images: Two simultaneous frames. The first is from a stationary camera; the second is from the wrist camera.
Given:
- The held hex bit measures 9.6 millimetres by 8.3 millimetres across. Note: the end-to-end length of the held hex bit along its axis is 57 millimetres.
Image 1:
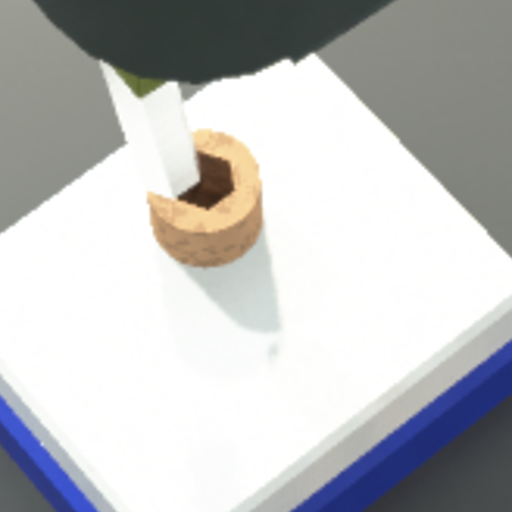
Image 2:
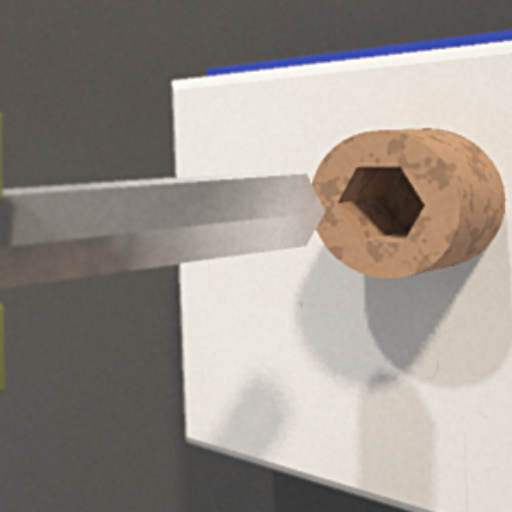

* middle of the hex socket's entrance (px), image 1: (203, 180)
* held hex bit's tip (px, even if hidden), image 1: (170, 171)
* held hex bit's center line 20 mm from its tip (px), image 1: (151, 109)
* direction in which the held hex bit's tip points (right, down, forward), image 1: [0.09, 0.34, 0.93]
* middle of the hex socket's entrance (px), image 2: (379, 204)
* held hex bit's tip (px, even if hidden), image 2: (291, 207)
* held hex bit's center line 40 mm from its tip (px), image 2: (8, 236)
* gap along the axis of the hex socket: 9.1 mm
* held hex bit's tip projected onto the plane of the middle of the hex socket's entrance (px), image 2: (334, 202)
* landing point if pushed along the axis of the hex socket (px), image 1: (174, 200)

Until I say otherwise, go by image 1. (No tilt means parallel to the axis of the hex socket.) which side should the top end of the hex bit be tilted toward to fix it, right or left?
right

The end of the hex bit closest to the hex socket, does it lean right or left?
It leans right.

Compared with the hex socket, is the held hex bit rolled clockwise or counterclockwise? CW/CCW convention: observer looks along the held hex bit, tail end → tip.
clockwise

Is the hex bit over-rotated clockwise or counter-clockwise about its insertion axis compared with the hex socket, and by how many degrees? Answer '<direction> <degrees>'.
clockwise 3

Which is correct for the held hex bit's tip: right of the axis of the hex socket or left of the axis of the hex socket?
left

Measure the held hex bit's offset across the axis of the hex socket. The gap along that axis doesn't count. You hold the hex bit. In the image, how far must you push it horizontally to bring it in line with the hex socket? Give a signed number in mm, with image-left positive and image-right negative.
-4.7 mm

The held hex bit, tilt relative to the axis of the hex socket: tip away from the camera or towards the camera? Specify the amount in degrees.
away, 3 degrees

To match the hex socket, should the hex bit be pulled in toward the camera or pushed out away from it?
Pushed out

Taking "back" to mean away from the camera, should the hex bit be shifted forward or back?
back

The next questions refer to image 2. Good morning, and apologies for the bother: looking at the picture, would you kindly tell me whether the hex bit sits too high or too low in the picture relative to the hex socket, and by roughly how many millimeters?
Too high, by 0.9 mm

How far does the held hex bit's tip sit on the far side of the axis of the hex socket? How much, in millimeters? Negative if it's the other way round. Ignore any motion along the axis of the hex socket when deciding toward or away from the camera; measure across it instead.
5.4

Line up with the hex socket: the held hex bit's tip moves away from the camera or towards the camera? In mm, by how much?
towards, 5.4 mm
